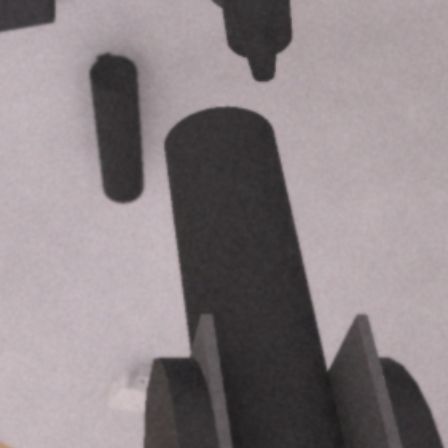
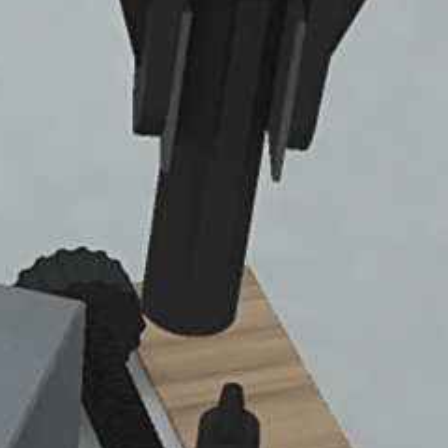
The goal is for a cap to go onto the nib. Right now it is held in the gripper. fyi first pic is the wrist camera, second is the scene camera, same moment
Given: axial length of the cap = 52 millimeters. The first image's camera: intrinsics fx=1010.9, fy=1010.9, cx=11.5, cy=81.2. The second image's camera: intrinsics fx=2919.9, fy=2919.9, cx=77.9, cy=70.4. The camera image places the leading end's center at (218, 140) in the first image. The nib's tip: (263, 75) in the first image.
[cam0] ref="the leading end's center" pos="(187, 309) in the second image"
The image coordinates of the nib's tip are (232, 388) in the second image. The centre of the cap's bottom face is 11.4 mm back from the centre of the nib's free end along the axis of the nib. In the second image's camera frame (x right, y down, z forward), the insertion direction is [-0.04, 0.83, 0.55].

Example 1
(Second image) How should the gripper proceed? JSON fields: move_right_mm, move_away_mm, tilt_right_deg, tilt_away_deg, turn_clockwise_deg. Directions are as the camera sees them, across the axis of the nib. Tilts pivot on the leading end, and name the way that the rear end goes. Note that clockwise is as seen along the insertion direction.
{"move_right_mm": 6.5, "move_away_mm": -1.2, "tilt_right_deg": -4, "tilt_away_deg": -3, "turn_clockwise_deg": 0}

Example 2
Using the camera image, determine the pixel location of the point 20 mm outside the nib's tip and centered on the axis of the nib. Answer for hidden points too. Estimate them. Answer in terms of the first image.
(280, 216)

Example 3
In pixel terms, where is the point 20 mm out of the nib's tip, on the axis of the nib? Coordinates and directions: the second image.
(243, 265)

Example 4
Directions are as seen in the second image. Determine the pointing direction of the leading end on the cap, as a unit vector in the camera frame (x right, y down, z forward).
[-0.11, 0.85, 0.51]

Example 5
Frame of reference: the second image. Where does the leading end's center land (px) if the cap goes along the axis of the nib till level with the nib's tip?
(182, 378)

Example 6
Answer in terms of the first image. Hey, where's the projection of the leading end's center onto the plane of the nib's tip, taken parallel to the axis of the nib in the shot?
(212, 63)
